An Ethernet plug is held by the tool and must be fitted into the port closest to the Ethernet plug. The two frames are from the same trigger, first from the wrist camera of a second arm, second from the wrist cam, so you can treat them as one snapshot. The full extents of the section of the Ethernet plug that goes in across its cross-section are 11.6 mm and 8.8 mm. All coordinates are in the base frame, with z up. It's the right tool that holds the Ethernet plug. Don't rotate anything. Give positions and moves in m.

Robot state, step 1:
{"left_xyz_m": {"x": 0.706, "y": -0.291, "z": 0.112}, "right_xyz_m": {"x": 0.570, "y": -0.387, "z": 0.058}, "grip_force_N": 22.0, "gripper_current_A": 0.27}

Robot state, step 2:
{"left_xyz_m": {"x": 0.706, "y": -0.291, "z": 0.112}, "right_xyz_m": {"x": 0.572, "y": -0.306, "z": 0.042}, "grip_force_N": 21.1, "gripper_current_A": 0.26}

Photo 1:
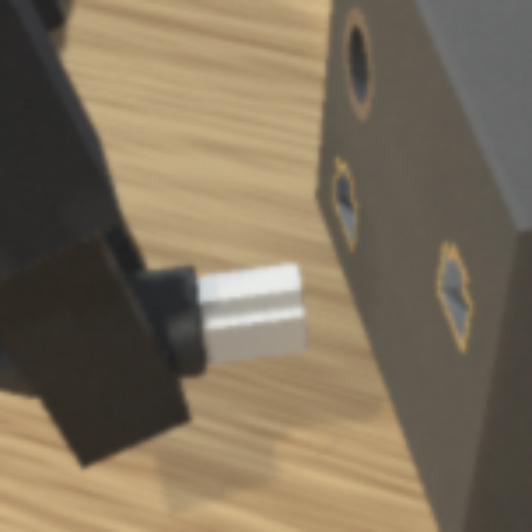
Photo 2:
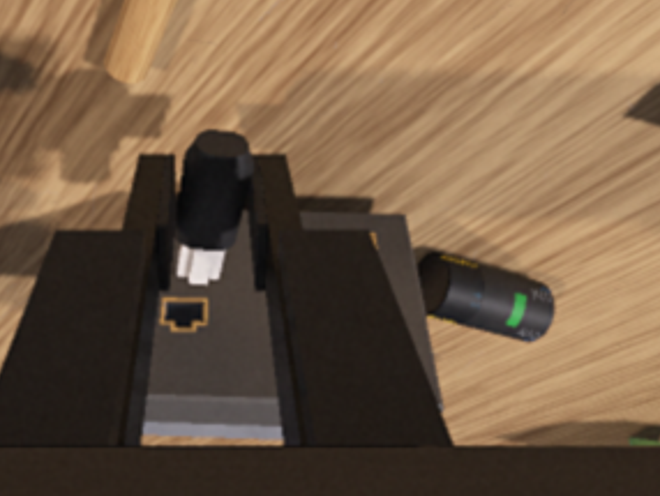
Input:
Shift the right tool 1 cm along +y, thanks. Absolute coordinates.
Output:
{"x": 0.572, "y": -0.296, "z": 0.042}
